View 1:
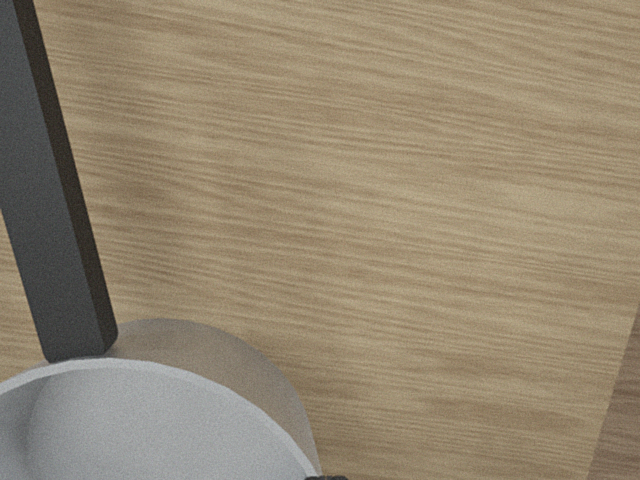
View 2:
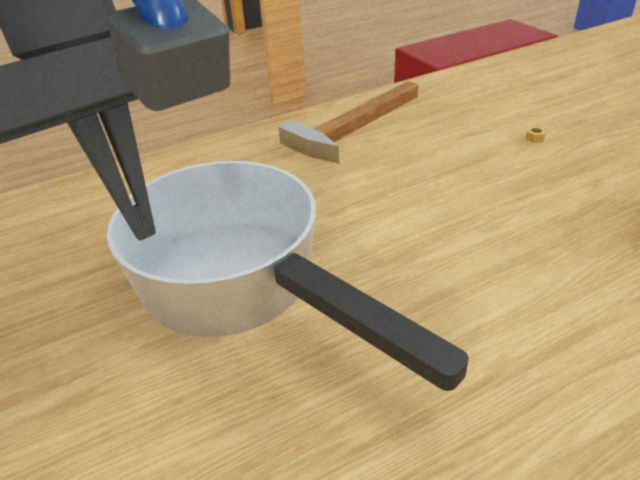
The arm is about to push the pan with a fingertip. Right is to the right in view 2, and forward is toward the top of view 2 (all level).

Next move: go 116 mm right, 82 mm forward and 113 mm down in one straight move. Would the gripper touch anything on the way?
Yes.
